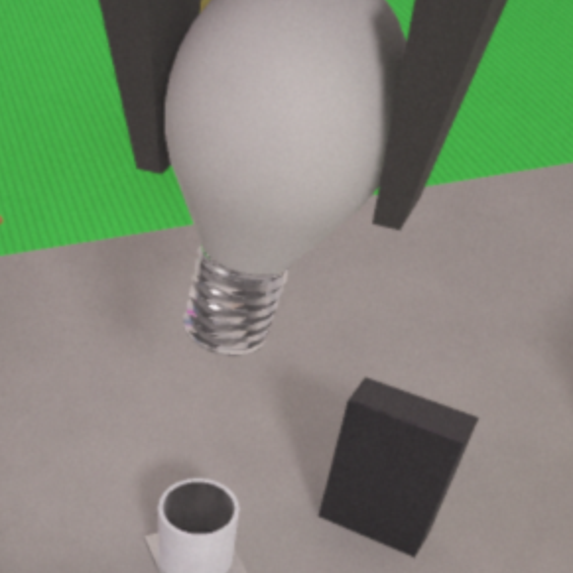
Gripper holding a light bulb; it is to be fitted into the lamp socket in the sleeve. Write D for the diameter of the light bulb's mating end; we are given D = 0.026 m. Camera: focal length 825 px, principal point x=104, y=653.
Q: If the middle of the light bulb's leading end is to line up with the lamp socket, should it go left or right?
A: Left
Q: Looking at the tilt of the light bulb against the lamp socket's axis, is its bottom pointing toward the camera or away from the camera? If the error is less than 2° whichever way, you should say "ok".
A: Toward
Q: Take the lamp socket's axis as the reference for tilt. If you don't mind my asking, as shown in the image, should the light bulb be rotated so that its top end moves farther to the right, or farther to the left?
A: Its top end should move 9° farther to the left.
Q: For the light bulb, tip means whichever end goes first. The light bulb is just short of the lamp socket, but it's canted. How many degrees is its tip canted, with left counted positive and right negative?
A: +9°
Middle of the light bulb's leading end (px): x=223, y=332
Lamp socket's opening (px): x=198, y=507
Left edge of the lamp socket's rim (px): x=162, y=505
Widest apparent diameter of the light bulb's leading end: 79 px
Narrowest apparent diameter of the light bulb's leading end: 45 px
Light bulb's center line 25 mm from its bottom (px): x=246, y=251
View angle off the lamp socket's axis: 43°
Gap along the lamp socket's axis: 77.7 mm
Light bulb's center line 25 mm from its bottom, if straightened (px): x=231, y=252
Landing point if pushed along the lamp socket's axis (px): x=207, y=512
